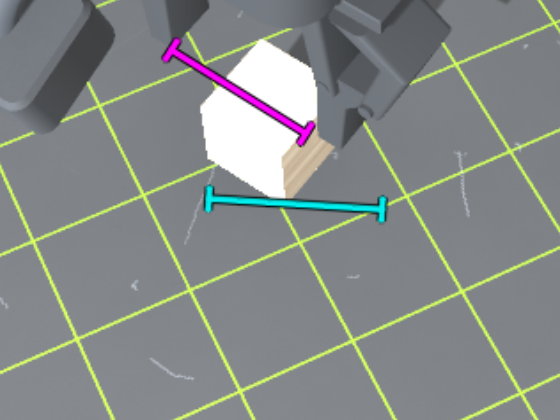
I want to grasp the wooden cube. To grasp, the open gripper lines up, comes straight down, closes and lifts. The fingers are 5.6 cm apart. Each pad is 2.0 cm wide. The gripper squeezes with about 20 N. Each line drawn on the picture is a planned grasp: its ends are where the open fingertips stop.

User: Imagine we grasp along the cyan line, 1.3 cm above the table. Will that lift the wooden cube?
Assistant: No
